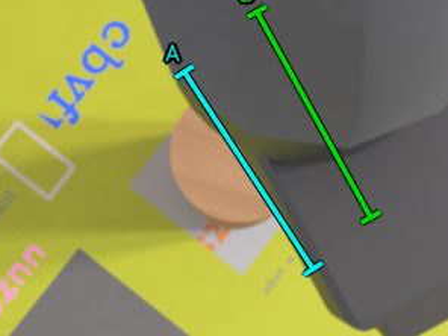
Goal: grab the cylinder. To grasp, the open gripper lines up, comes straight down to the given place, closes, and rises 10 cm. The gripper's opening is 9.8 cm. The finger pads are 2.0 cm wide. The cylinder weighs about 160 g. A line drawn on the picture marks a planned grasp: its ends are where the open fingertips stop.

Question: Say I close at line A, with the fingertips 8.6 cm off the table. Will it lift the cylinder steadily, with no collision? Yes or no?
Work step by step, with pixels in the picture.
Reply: Open fingertips: (184, 71) and (313, 268)
Way in: clear.
The fingers overlap it by 3.2 cm from their tips.
Width at the pads: 5.4 cm
Once gripped, the pads press on it head-on.
Weight: about 160 g
Center of mass: (238, 165), 0.1 cm horizontally from the middle of where it's gripped
The pads can hold that.
Answer: Yes
